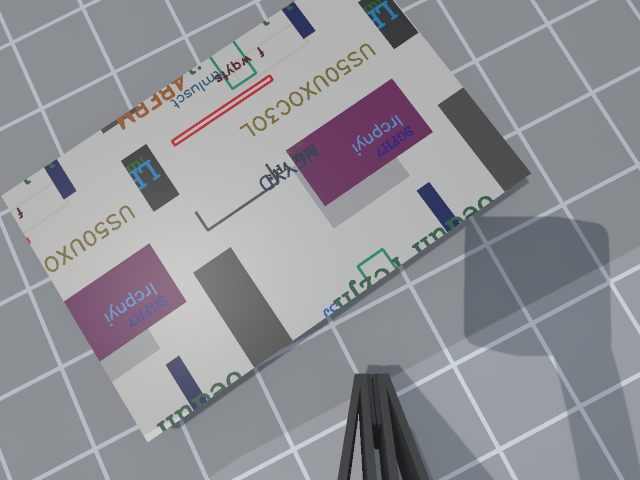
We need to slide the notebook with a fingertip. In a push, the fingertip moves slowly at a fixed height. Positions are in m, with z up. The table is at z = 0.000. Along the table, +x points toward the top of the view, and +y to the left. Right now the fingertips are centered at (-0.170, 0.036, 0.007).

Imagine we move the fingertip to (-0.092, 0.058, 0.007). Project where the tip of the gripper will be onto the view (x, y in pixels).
(291, 124)

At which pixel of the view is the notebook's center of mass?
(264, 189)

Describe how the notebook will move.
It slides, and turns counterclockwise by about 25° (seen from above).

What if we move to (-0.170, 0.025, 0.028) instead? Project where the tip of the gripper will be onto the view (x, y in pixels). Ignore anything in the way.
(428, 412)
